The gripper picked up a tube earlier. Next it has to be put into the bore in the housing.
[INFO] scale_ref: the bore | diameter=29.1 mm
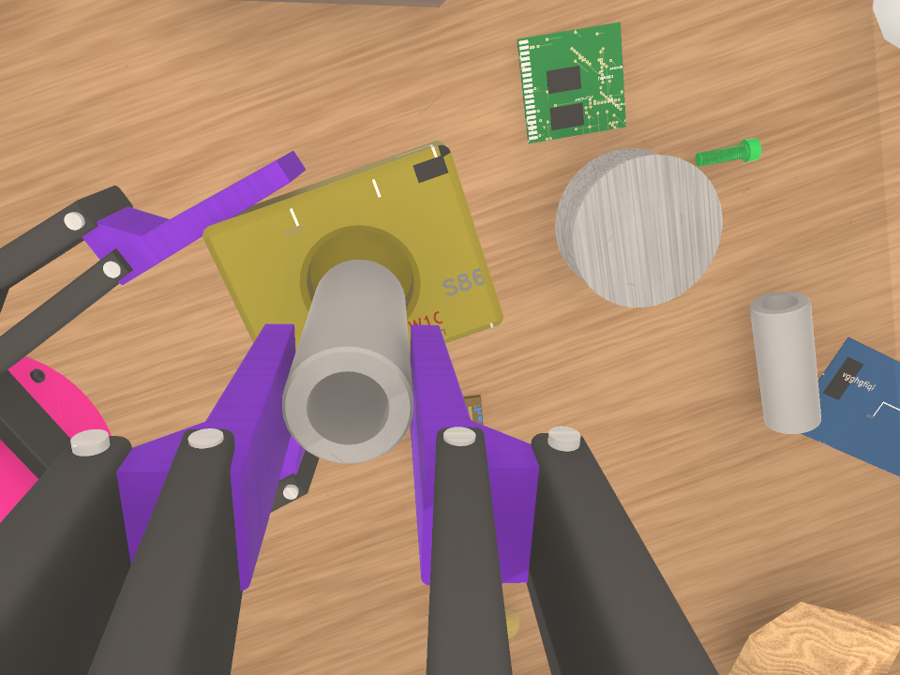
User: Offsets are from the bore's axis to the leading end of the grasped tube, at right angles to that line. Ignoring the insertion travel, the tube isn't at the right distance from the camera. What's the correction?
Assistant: Bring it closer to the camera.
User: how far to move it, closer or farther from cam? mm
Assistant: closer, 5 mm
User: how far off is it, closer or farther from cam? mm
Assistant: farther, 5 mm
